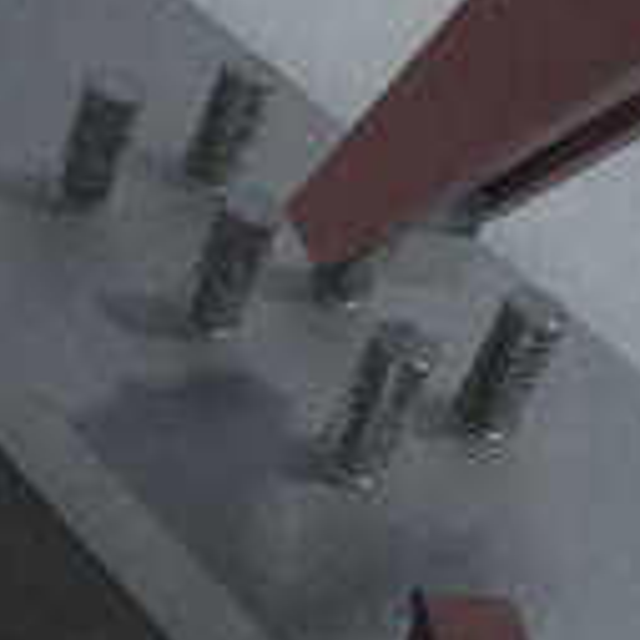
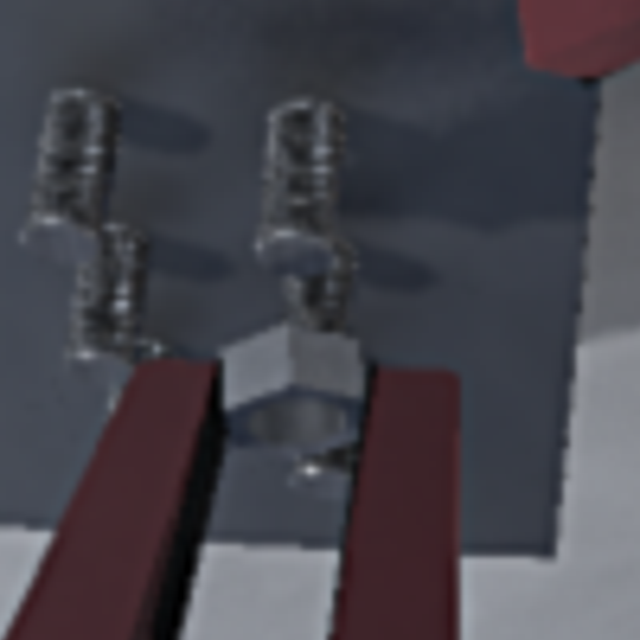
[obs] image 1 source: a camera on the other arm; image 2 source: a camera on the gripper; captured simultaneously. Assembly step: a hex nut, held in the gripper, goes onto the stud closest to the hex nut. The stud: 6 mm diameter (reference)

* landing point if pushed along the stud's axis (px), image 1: [374, 311]
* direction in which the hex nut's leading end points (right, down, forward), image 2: [-0.14, -0.71, 0.69]
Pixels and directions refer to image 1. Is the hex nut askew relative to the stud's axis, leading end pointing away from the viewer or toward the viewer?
away
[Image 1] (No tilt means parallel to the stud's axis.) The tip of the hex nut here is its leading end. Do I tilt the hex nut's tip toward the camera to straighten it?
Yes.
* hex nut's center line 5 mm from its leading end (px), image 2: [296, 422]
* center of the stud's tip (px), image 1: [409, 340]
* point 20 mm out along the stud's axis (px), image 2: [269, 508]
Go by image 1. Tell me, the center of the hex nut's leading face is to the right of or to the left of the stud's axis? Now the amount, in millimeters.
3.4 mm left
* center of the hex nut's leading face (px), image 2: [292, 361]
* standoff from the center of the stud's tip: 6.4 mm
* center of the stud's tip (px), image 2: [294, 257]
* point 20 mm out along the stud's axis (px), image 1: [510, 128]
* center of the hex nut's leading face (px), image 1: [405, 246]
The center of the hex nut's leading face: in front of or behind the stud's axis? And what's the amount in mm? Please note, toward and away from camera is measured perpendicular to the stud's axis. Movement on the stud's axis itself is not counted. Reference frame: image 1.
1.8 mm behind
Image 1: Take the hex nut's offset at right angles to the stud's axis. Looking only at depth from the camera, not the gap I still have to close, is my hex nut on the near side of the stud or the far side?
It's on the far side.
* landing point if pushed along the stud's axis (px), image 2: [299, 285]
